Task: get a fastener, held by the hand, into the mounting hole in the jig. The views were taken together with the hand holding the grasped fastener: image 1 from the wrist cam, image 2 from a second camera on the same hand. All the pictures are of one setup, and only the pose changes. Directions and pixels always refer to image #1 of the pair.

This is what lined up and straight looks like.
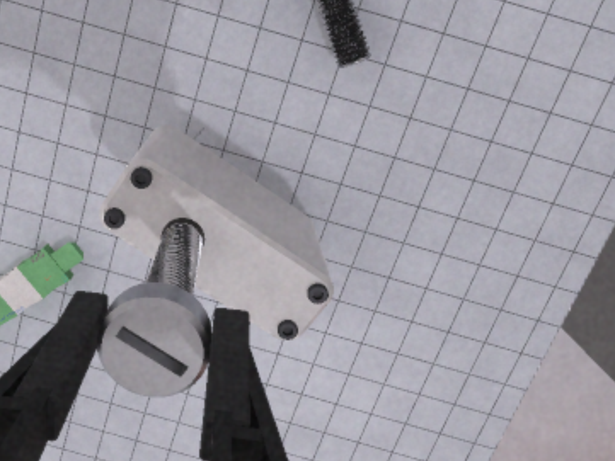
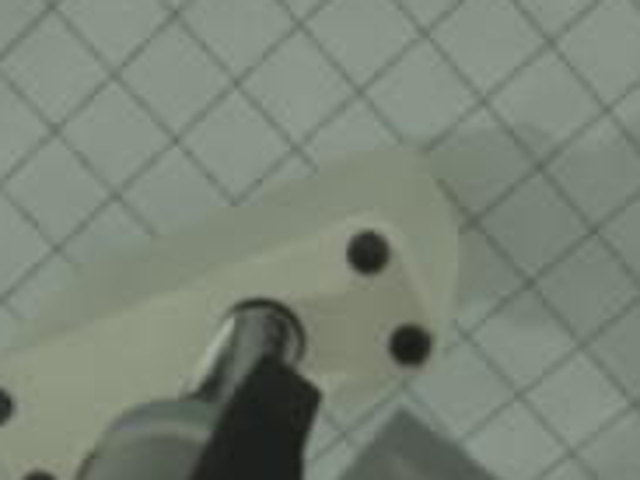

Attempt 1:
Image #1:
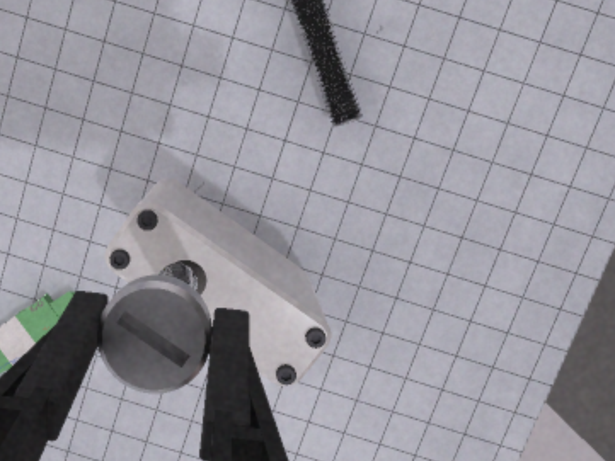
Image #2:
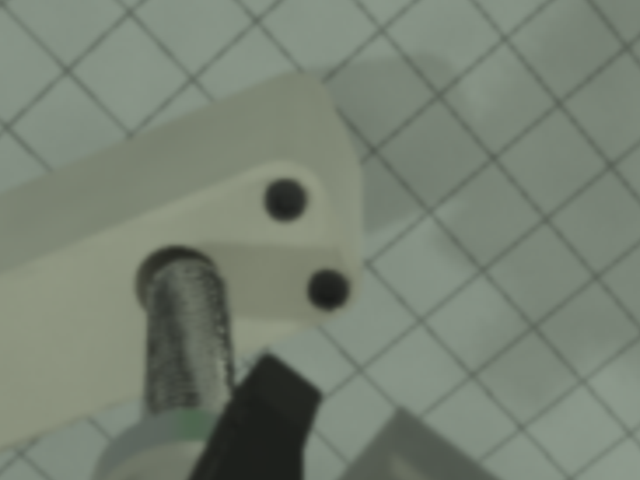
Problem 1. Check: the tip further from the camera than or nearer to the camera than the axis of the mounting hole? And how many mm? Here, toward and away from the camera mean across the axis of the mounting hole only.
nearer, 0.8 mm

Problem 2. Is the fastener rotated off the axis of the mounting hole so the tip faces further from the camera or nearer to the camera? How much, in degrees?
further, 7°
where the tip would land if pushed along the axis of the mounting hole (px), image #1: (179, 276)

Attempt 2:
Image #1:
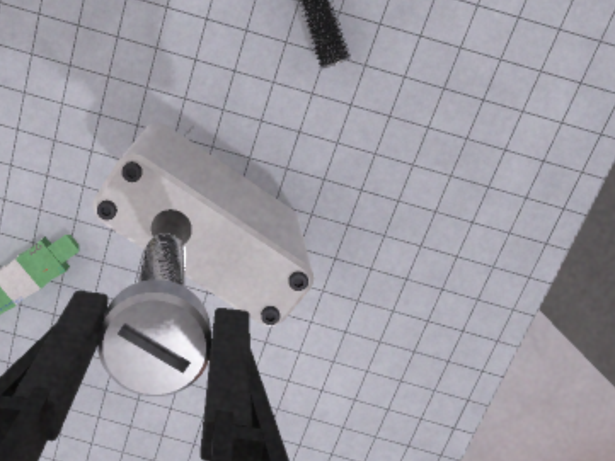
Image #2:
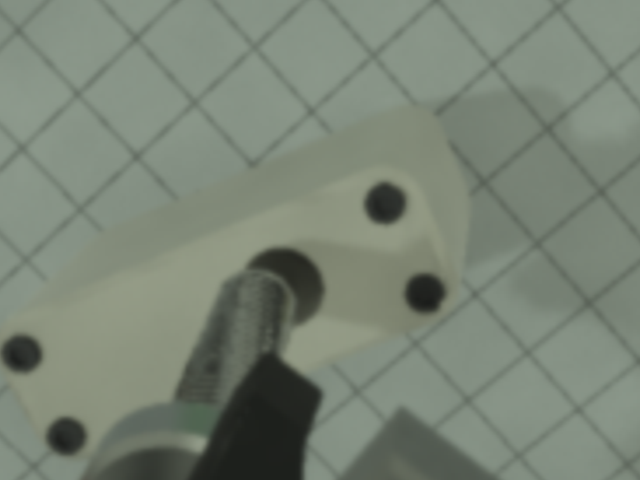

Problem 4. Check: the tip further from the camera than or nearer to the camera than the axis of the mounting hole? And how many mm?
further, 2.1 mm

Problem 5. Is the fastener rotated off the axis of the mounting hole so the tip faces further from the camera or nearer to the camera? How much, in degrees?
further, 5°
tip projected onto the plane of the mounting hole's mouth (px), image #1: (170, 235)

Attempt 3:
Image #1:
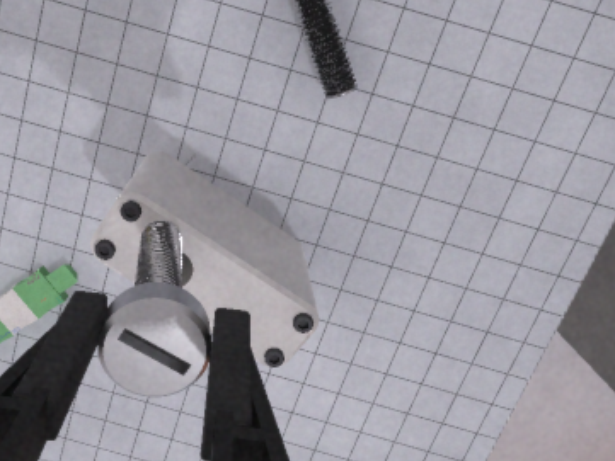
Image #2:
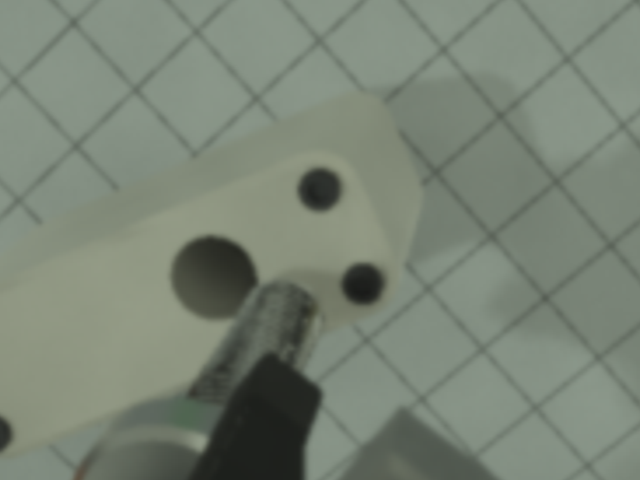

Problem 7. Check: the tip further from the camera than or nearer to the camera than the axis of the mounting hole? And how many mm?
nearer, 10.2 mm
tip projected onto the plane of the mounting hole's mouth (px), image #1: (162, 233)

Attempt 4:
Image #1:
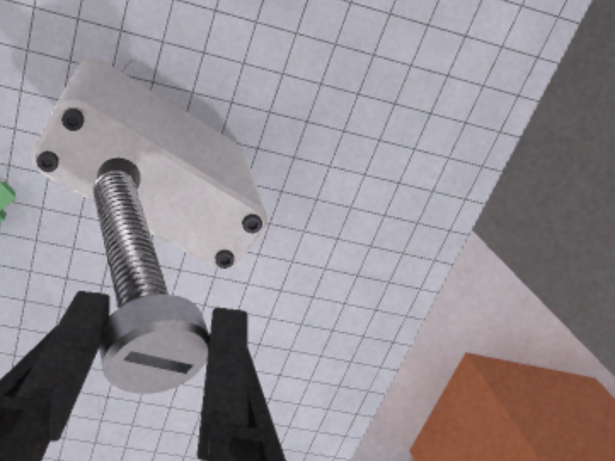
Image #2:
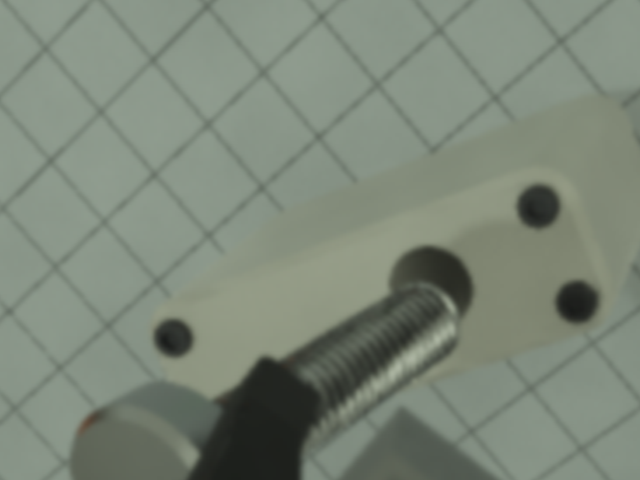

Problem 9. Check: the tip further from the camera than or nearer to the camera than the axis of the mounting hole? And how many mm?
nearer, 2.3 mm

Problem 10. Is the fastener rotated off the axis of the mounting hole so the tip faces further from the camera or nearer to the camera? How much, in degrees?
nearer, 11°
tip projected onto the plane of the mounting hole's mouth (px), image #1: (116, 170)

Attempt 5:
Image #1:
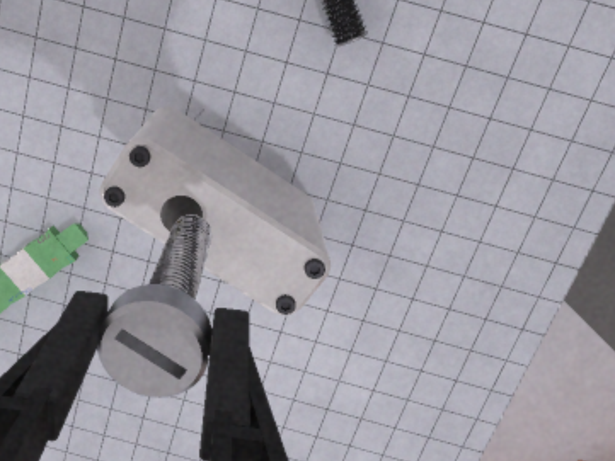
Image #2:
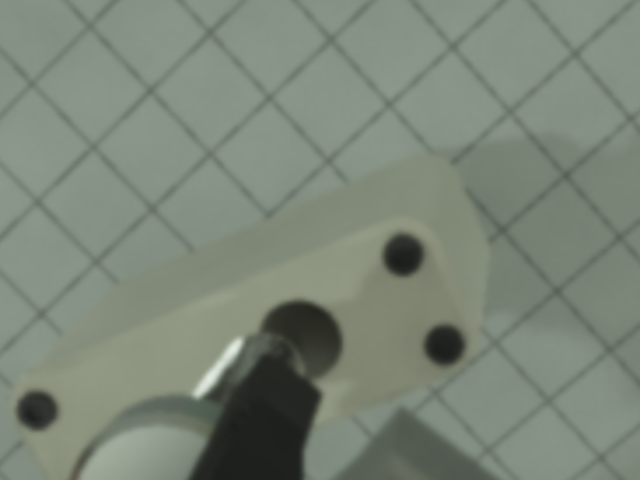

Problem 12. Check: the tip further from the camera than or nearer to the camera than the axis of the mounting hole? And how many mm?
further, 1.0 mm

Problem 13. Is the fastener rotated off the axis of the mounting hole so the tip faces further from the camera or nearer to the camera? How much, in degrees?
nearer, 3°
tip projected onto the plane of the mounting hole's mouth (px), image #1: (194, 223)
